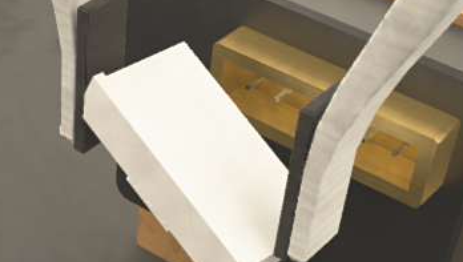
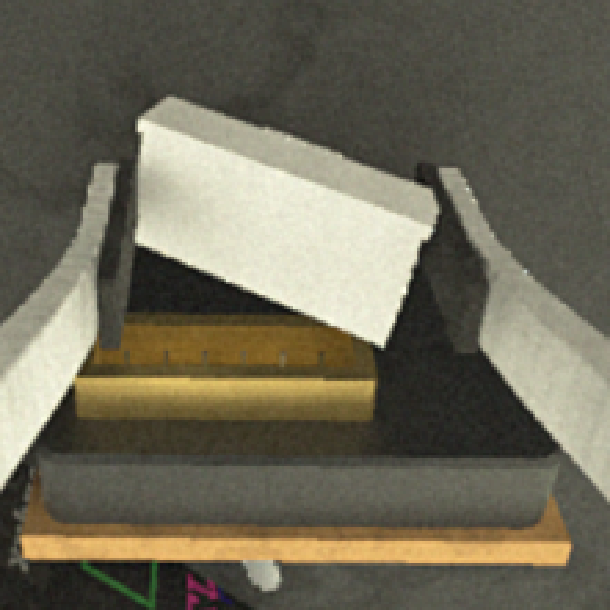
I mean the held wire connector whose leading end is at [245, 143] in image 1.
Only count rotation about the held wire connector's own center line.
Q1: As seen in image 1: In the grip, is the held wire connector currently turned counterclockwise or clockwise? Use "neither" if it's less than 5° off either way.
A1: Clockwise
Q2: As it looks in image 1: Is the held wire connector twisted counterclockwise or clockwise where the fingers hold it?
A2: Clockwise
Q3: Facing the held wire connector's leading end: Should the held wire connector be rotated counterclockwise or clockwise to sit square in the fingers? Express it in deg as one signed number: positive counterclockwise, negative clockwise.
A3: -24
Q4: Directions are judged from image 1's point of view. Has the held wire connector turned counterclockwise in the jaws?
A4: No
